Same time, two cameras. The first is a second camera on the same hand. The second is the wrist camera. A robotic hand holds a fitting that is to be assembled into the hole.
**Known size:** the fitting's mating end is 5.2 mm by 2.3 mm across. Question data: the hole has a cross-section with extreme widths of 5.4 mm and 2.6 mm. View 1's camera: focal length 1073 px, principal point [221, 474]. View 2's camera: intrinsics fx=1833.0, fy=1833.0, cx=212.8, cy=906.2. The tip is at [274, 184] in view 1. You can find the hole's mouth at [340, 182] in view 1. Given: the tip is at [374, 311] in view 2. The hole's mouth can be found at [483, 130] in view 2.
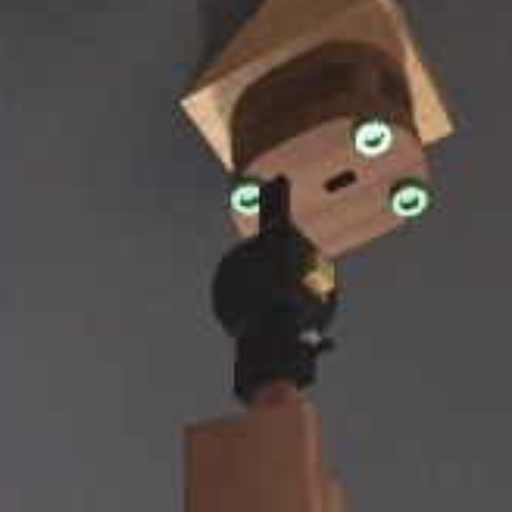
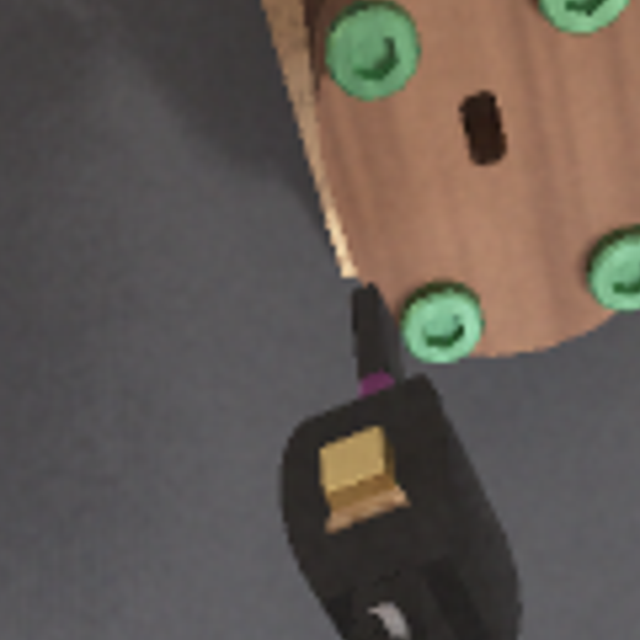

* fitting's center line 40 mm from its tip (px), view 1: [274, 373]
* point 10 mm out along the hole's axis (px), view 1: [345, 221]
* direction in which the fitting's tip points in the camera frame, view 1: [0.03, -0.80, 0.60]
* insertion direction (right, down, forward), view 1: [-0.02, -0.79, 0.61]
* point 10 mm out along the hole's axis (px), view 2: [500, 206]
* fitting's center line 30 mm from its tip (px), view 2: [411, 605]
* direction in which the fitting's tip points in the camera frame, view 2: [-0.03, -0.81, 0.58]
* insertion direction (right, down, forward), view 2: [-0.03, -0.78, 0.62]
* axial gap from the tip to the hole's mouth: 7.2 mm
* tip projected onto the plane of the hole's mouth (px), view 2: [366, 256]
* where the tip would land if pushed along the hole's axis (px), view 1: [272, 156]
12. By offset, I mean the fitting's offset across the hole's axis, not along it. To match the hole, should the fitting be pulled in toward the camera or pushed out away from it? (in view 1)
Pushed out
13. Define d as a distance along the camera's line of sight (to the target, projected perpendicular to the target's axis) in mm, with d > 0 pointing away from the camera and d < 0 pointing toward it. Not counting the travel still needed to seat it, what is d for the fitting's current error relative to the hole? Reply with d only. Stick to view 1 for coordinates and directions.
-6.9
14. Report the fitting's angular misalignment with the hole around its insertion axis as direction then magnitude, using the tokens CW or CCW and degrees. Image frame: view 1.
CCW 8
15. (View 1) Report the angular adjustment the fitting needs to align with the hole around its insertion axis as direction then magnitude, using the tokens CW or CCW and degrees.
CW 8
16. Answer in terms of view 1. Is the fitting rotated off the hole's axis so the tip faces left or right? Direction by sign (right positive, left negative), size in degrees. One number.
3
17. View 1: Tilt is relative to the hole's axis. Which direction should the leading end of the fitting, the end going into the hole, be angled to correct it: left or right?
left
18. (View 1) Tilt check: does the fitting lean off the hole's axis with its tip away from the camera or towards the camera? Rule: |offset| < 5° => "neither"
neither
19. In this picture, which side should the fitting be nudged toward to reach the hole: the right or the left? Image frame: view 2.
It should be nudged toward the right.
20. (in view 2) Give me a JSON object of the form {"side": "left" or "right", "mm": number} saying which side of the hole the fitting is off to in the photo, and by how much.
{"side": "left", "mm": 9.9}
